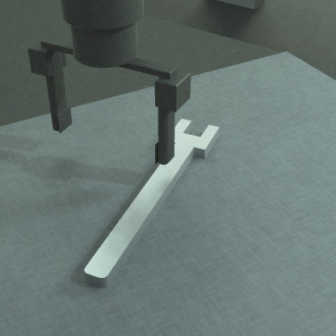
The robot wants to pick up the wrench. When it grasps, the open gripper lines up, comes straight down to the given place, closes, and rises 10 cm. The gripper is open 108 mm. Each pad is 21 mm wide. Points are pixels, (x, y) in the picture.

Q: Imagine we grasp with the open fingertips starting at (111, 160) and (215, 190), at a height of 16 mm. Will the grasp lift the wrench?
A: No
